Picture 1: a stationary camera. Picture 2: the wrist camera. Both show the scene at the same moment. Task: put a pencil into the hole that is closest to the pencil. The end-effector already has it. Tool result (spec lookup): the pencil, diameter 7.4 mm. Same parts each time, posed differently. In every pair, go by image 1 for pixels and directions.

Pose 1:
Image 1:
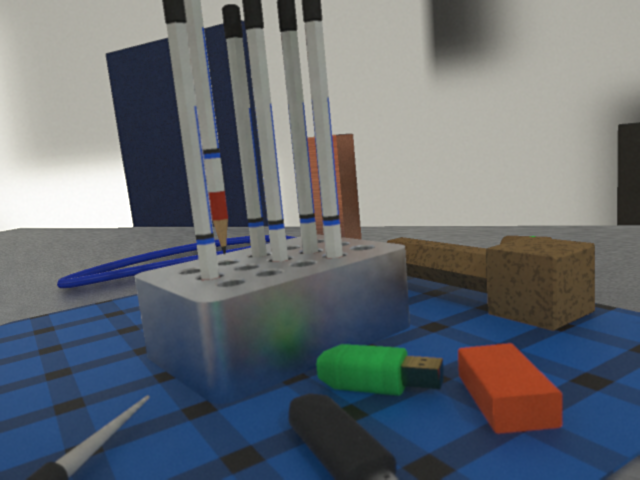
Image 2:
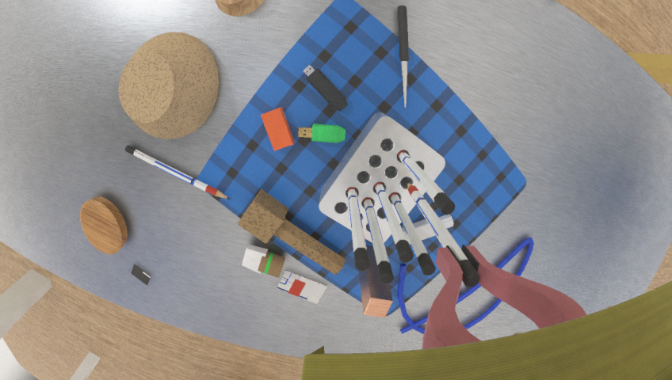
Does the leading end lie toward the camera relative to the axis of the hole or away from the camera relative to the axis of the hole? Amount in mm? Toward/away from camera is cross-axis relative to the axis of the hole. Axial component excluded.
toward, 1 mm
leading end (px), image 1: (224, 254)
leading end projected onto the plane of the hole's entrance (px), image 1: (225, 263)
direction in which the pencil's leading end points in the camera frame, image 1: [0.09, 0.98, 0.18]

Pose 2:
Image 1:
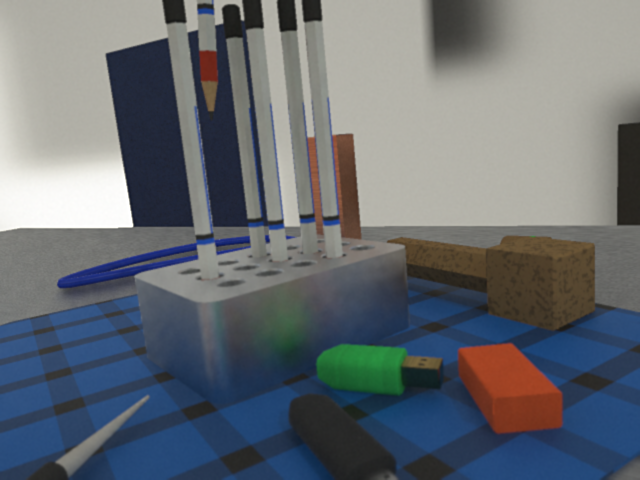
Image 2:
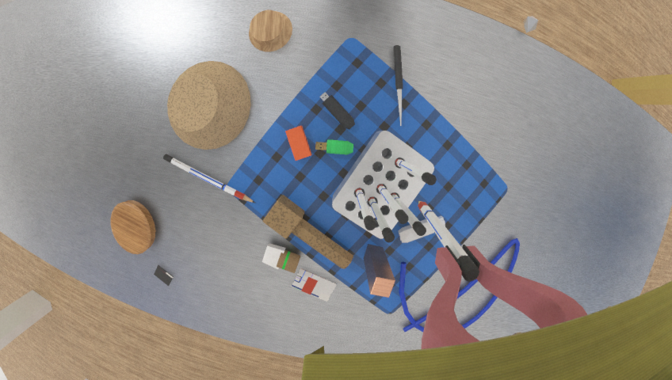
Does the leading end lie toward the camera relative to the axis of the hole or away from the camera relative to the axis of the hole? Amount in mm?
away, 3 mm
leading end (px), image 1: (211, 120)
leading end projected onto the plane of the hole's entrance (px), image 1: (229, 260)
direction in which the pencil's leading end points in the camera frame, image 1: [0.01, 0.98, 0.20]

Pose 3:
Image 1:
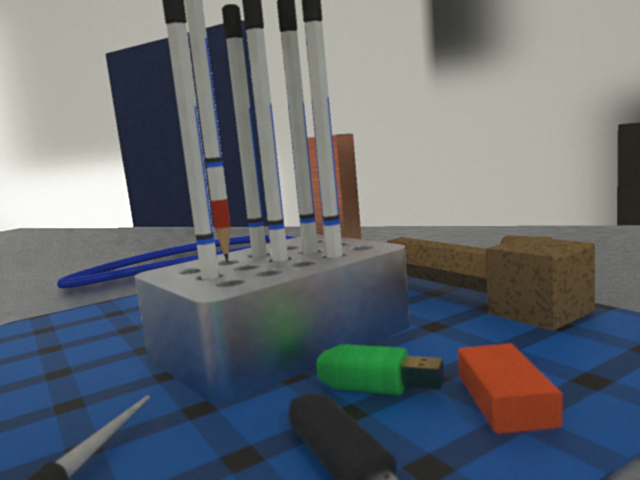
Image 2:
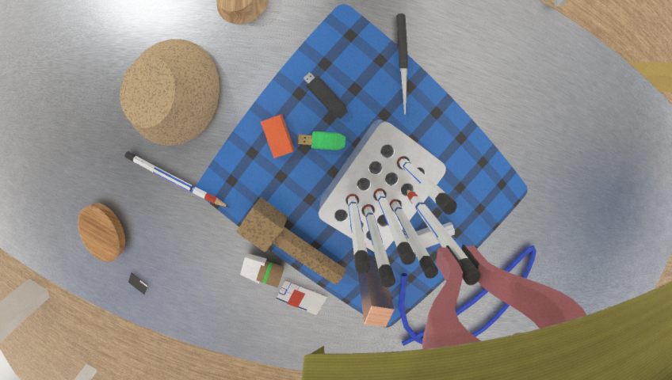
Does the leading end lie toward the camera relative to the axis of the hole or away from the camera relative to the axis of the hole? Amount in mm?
0 mm
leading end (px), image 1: (227, 261)
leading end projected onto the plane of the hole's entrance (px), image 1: (227, 262)
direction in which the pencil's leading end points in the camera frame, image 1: [0.09, 0.98, 0.18]

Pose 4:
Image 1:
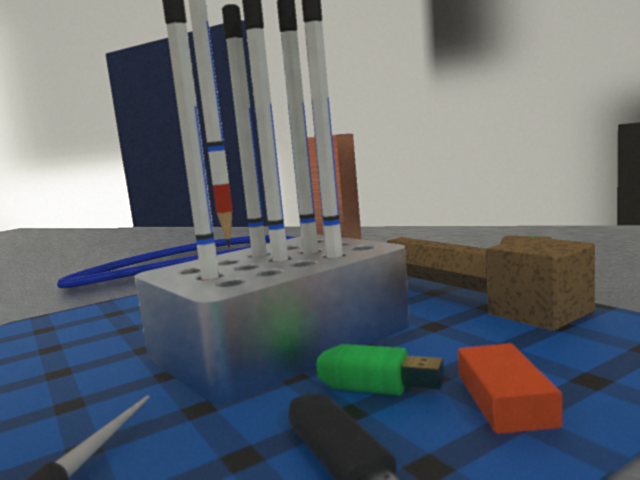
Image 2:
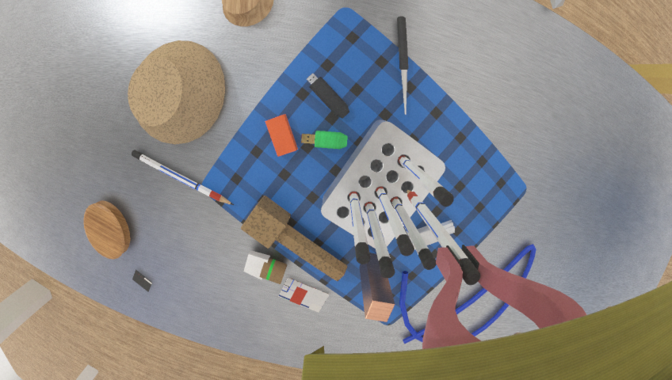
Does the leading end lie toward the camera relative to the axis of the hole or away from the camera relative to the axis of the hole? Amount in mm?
toward, 1 mm
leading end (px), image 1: (229, 247)
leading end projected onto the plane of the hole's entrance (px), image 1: (231, 262)
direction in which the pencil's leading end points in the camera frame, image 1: [0.10, 0.98, 0.16]

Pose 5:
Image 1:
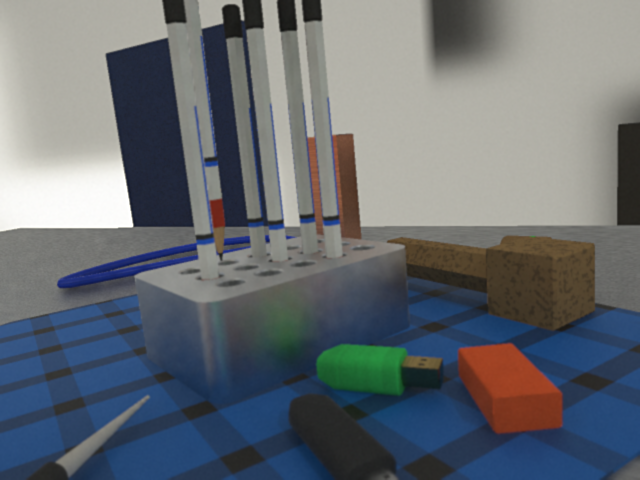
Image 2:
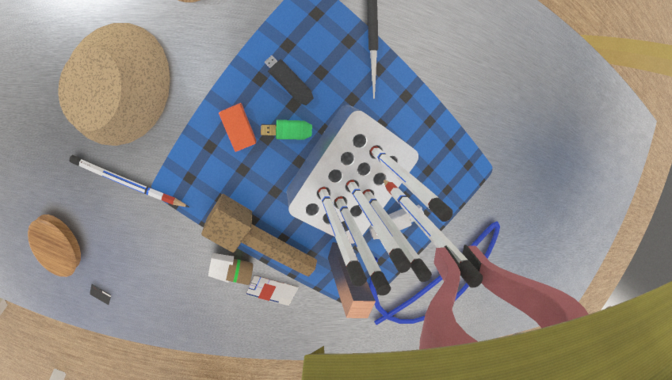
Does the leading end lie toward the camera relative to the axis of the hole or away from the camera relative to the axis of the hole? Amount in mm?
away, 1 mm
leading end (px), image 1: (221, 260)
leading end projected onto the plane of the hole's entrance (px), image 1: (221, 262)
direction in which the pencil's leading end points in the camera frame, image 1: [0.08, 0.97, 0.21]

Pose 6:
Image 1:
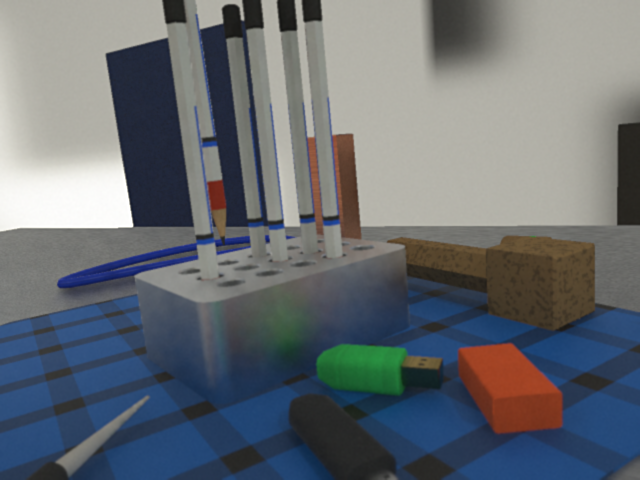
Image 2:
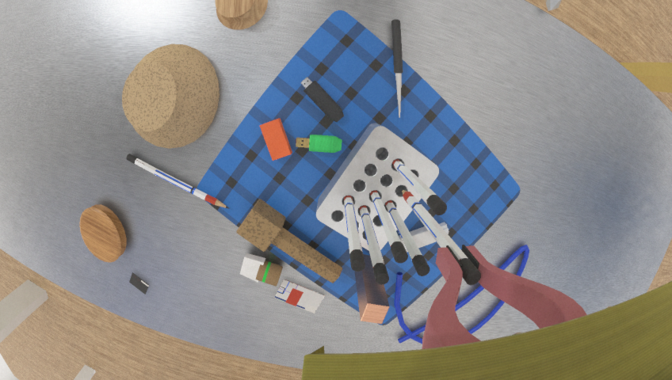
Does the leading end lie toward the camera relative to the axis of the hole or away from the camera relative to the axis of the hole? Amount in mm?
toward, 4 mm
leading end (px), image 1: (223, 244)
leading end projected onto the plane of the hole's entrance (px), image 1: (226, 264)
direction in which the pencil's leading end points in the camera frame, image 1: [0.12, 0.98, 0.17]
